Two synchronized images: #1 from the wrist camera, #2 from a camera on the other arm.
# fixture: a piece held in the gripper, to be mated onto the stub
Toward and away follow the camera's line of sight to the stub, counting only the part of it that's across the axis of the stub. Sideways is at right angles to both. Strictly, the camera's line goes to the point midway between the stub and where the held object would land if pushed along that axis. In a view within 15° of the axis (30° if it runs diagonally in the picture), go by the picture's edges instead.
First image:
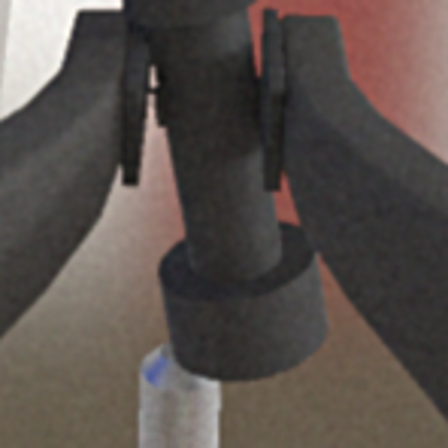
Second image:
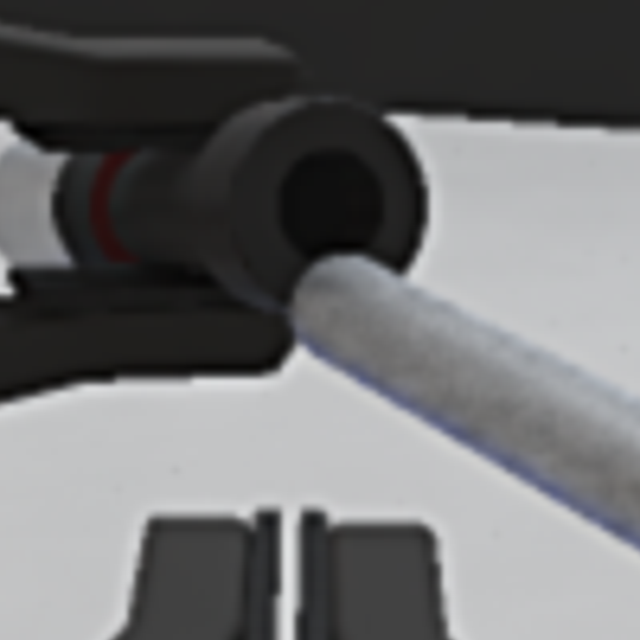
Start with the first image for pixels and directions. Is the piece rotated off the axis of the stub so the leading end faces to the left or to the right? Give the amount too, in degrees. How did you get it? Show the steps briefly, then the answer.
Leading end at [249, 337]
30 mm back along its center line: [203, 59]
If it were straight, that would be at [261, 58]
The difference has a component of 57.5 px to the left
At about 10.17 px/mm, that's 57.5 / 10.17 = 5.7 mm
Its tail end leans asin(5.7 / 30) = 11° that way, so its leading end points to the right
=> 11° right

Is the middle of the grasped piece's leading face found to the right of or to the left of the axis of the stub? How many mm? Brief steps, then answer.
Leading end at [249, 337], stub at [181, 351]
Gap along the axis ≈ 1.6 mm
Pushed straight on, it lands at [249, 351]
Its miss has a component of 68.3 px to the right
Scale that way ≈ 9.82 px/mm
Offset = 68.3 / 9.82 = 7.0 mm
=> 7.0 mm right

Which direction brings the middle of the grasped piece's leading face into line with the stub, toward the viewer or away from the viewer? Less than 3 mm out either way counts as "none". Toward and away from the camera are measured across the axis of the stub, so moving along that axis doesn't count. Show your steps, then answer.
The first image: leading end at [249, 337], stub at [181, 351]
The second image: leading end at [331, 206], stub at [331, 303]
Let g be the gap along the axis, d the offset away from the first image's camera, and s the offset to the right in the first image
s ≈ 7.0 mm
In the first image it looks 1.5 mm out along the axis: 0.84 g + 0.54 d - 0.01 s = 1.5
In the second image it looks 3.4 mm out along the axis: 0.46 g - 0.78 d + 0.43 s = 3.4
Solving: g = 1.6 mm, d = 0.4 mm
=> none

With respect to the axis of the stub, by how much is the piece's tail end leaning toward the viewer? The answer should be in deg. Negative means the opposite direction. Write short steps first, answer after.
If it were straight, the piece would be seen about 58° from end-on
It's seen about 59° from end-on
Its tail end leans 59 - 58 = 1° away from the viewer, so its leading end points toward the viewer
=> -1

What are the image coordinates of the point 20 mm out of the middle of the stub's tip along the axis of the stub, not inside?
[186, 168]

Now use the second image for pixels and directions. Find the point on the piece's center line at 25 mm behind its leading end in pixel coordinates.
[213, 205]

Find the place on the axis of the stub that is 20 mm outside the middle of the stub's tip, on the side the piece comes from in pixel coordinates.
[231, 248]

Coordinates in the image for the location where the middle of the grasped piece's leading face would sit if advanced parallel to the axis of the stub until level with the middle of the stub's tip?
[340, 210]

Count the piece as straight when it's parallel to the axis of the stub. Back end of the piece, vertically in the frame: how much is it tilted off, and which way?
9°, down

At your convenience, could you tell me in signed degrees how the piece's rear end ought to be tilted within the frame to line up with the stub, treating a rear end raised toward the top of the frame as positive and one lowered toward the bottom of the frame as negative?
+9°
